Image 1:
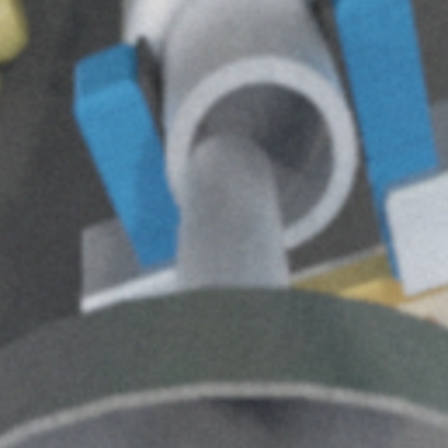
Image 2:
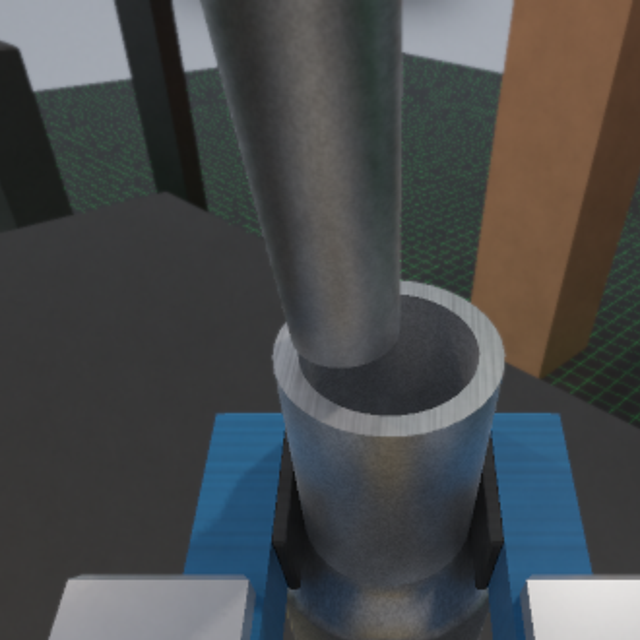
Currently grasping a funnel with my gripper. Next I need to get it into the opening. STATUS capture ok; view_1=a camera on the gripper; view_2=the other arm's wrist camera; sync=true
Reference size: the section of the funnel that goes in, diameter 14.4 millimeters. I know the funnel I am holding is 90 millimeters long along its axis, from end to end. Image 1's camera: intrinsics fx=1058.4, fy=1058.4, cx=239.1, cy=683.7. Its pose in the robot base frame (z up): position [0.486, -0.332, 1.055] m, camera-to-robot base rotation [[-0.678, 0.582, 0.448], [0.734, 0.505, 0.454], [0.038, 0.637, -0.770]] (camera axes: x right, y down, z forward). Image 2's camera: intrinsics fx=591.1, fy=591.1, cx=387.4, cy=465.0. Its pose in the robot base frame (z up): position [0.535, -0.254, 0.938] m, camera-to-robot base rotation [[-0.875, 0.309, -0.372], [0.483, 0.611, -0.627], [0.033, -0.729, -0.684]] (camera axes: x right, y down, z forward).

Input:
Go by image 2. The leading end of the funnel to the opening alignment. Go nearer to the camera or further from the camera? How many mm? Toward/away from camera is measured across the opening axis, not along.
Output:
0.4 mm nearer
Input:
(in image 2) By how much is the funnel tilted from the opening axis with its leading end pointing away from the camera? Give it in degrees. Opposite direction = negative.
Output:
0
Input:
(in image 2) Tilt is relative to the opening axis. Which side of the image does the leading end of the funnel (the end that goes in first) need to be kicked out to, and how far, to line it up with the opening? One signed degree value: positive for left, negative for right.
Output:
3°
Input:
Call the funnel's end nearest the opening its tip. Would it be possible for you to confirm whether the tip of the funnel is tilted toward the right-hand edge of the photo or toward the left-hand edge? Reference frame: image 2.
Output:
It is tilted toward the right-hand edge.
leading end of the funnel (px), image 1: (229, 179)
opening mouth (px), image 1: (261, 161)
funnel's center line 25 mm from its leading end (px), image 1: (231, 279)
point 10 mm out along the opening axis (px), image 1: (267, 195)
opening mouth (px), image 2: (388, 349)
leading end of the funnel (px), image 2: (345, 329)
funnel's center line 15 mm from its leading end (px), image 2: (327, 191)
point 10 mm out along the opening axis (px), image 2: (389, 268)
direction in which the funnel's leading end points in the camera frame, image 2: [0.04, 0.60, 0.80]
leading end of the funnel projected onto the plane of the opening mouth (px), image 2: (346, 347)
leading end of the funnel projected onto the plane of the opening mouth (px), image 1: (228, 171)
